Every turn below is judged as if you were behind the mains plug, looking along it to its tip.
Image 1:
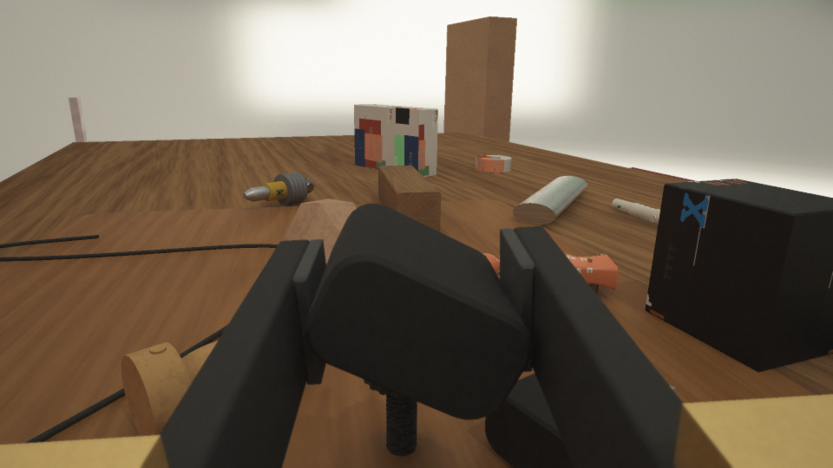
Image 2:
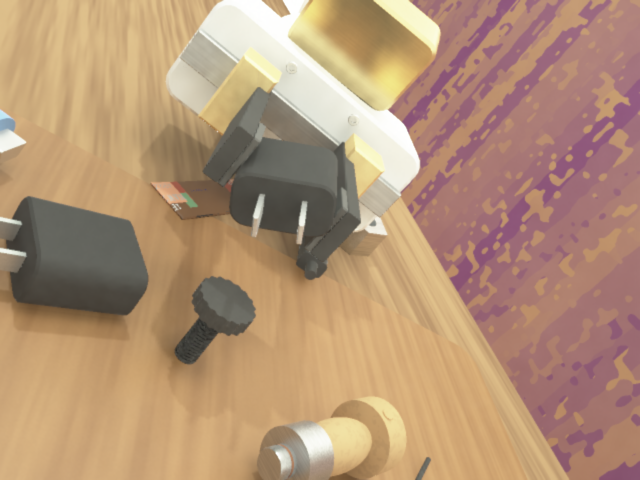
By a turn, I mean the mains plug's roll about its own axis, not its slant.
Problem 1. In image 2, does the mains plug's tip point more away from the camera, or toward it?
Toward
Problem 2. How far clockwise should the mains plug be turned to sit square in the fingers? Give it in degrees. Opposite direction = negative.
-30
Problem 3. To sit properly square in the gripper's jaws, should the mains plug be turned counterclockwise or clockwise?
Counterclockwise
